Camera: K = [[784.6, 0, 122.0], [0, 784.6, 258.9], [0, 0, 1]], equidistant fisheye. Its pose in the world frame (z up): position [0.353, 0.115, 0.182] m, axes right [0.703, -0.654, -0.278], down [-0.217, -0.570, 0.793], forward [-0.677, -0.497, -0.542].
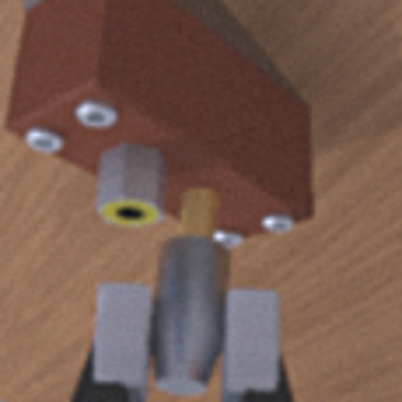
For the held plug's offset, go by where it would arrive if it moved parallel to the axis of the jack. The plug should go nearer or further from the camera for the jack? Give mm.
Further, 16 mm.
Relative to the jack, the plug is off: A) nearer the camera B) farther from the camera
A
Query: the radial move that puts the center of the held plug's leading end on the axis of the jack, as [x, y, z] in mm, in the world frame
[-19.6, -3.1, -0.9]
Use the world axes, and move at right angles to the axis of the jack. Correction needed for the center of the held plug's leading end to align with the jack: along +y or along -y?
-y
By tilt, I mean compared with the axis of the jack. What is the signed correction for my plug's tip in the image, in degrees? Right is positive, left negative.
-3°
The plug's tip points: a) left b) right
b
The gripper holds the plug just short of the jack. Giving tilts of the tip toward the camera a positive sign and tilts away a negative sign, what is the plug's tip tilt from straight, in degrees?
-5°
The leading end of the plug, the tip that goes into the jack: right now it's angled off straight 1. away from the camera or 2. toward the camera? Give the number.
1
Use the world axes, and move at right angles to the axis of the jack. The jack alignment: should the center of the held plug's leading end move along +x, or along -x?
-x
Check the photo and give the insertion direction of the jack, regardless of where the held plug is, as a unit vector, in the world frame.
[0.00, 0.29, -0.96]
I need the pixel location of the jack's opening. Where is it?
(130, 213)
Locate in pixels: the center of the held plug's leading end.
(201, 193)
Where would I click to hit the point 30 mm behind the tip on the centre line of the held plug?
(182, 369)
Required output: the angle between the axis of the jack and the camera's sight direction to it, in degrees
65°
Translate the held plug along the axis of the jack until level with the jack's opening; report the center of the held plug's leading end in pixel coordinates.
(202, 175)
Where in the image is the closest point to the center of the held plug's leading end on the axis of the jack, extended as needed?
(129, 229)
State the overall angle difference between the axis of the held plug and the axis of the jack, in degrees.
6°
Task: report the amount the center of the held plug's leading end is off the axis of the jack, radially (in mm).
20 mm
